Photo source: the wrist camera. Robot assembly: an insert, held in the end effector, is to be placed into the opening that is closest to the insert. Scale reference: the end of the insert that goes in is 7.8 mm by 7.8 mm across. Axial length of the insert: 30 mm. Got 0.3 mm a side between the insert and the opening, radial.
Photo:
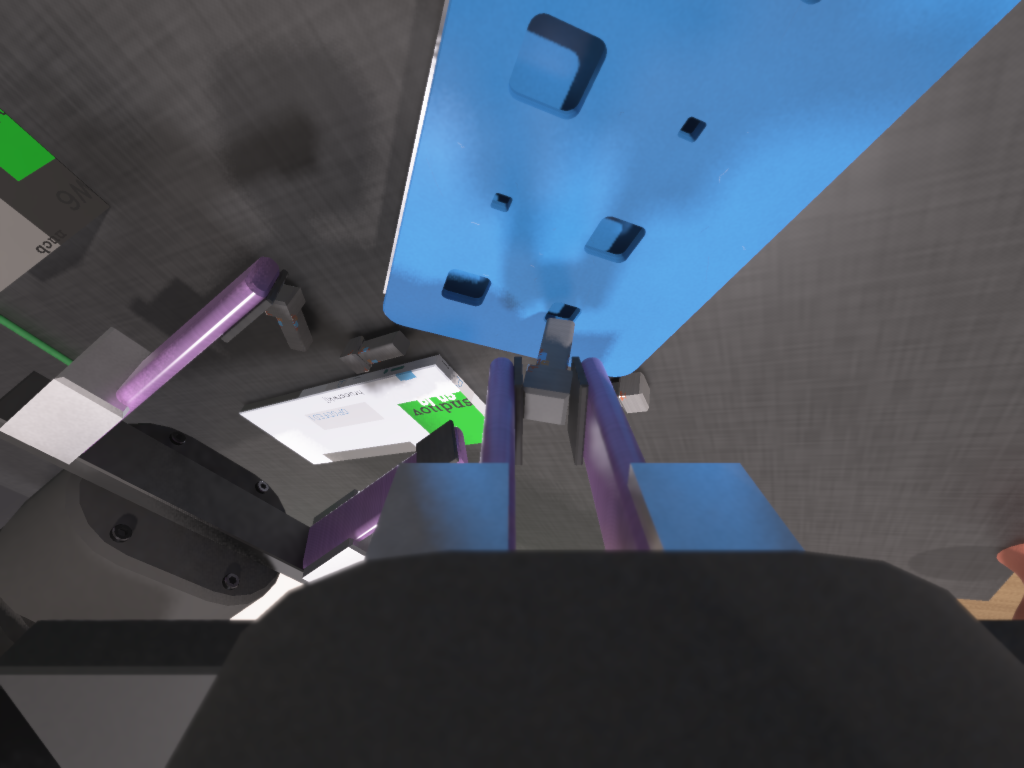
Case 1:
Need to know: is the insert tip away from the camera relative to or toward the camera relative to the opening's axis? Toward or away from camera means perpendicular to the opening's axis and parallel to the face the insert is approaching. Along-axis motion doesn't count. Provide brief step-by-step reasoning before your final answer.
Leading end at x=559, y=330, opening at x=562, y=315
Gap along the axis ≈ 7.0 mm
Pushed straight in, it lands at x=559, y=311
Its miss has a component of 3.5 px toward the camera
Scale that way ≈ 2.32 px/mm
Offset = 3.5 / 2.32 = 1.5 mm
Final answer: toward
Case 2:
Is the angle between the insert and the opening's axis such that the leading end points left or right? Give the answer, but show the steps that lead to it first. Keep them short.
Leading end at x=559, y=330
30 mm back along its center line: x=543, y=408
If it were straight, that would be at x=563, y=425
The difference has a component of 18.9 px left
At about 4.17 px/mm, that's 18.9 / 4.17 = 4.5 mm
Its back end leans asin(4.5 / 30) = 9° that way, so its leading end points right
Final answer: right
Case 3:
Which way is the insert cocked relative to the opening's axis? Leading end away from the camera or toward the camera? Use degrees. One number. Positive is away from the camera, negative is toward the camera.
13
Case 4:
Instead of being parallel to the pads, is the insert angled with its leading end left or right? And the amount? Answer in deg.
11 degrees right
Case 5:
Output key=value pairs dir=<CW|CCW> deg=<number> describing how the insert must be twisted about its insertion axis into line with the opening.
dir=CW deg=21
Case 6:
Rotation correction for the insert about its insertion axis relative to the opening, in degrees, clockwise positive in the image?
+21
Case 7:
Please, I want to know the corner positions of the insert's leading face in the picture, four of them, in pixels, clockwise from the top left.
x=546, y=317, x=575, y=321, x=572, y=343, x=544, y=339
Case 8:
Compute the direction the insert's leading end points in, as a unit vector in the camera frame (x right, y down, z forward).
[0.20, -0.69, 0.70]
